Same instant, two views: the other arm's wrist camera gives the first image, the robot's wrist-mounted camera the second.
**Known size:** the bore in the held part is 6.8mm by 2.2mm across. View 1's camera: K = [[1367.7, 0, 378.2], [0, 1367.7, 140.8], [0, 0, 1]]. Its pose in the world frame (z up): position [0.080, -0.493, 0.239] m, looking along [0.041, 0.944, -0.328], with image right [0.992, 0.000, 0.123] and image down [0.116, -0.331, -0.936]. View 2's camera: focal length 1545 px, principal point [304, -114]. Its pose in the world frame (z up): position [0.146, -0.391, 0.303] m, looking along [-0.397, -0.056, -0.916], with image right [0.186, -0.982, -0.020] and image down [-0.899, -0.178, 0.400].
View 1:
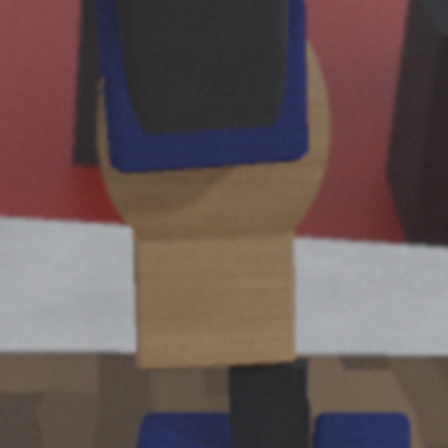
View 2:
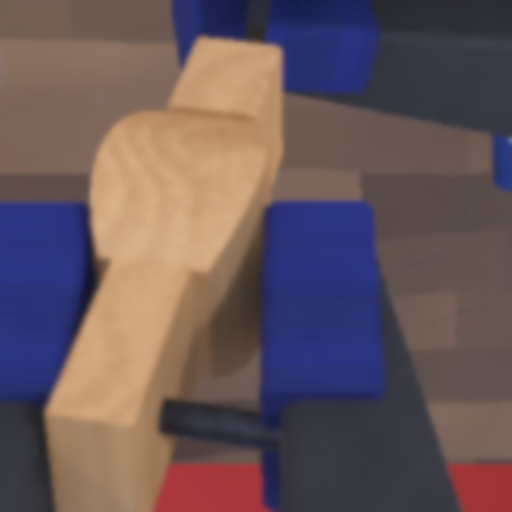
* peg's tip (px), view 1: [268, 362]
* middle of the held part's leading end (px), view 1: [214, 351]
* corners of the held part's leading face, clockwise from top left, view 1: [135, 340], [285, 332], [297, 363], [136, 372]
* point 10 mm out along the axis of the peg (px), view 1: [265, 246]
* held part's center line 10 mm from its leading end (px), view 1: [212, 228]
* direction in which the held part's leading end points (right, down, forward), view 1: [0.00, 0.98, 0.19]
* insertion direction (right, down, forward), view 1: [0.00, 0.94, 0.33]
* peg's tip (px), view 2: [252, 53]
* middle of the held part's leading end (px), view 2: [240, 96]
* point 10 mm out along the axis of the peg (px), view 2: [243, 126]
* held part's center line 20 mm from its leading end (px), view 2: [182, 249]
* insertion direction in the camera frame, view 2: [0.04, -0.51, 0.86]
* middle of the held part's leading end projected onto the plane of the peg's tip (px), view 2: [241, 90]
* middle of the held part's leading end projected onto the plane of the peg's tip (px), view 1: [214, 360]
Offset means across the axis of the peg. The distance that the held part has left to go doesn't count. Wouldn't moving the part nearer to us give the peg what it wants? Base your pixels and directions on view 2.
Yes
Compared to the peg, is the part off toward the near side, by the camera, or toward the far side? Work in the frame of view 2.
Toward the far side, 4.3 mm.
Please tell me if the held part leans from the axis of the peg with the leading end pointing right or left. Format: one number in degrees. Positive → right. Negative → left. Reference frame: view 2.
9
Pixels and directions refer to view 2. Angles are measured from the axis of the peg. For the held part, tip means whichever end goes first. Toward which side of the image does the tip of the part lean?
Right
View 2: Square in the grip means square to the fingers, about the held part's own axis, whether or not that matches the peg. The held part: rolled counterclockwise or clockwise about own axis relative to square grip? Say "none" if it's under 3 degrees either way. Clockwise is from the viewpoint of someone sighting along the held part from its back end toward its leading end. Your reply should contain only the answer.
none
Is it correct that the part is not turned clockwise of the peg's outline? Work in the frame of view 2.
Yes
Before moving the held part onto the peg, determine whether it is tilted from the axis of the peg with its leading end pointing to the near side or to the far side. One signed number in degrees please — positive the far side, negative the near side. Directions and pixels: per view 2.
1
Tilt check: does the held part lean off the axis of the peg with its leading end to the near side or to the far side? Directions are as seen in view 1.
near side
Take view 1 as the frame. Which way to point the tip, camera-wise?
Away from the camera.
